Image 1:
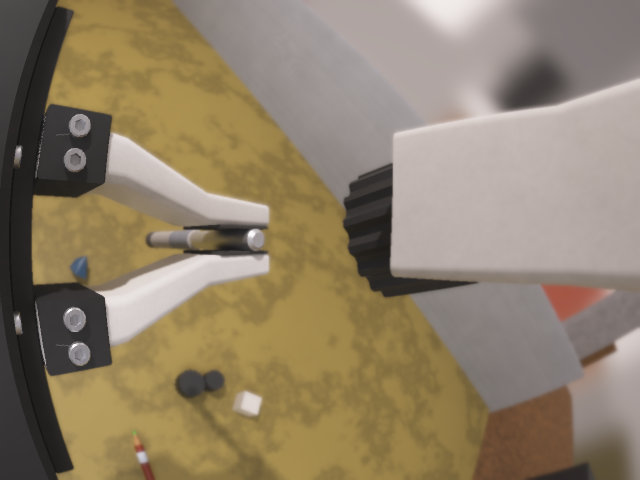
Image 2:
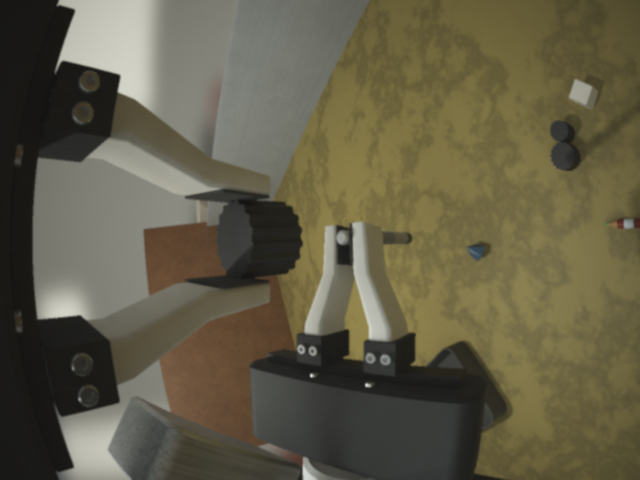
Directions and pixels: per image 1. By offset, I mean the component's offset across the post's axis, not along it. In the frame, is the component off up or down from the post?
up

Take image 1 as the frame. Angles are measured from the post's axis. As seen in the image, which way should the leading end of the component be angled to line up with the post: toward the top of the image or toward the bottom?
top

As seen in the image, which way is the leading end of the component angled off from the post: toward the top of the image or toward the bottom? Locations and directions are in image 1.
bottom

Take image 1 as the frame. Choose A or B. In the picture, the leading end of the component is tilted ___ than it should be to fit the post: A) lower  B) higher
A
